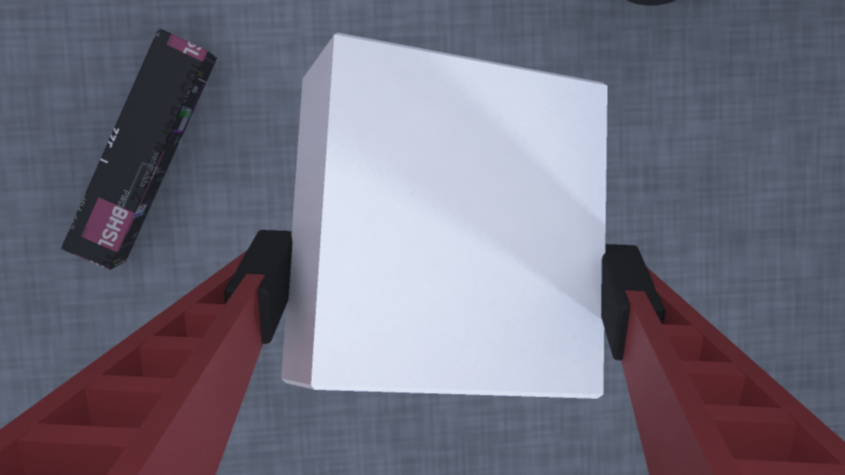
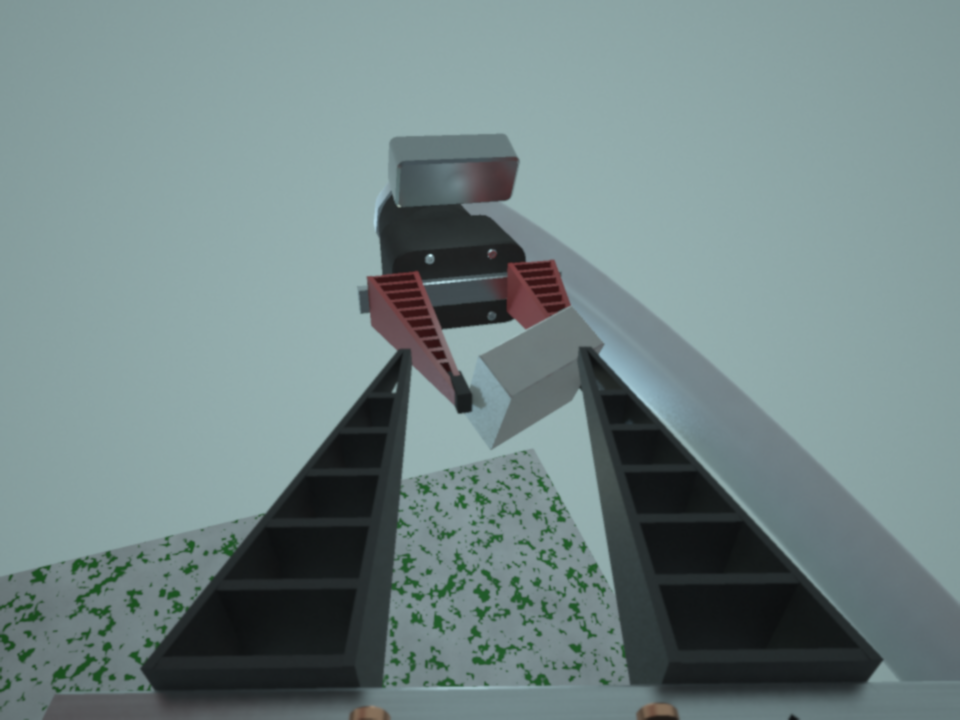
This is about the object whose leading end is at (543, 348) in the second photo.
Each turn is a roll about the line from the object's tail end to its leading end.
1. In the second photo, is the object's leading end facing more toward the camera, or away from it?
Toward
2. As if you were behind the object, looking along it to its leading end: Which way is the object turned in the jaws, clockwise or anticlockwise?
Clockwise
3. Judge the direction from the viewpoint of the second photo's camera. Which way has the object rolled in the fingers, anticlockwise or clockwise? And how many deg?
23° anticlockwise
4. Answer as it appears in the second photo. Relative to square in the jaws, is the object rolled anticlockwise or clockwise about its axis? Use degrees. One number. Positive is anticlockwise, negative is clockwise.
23
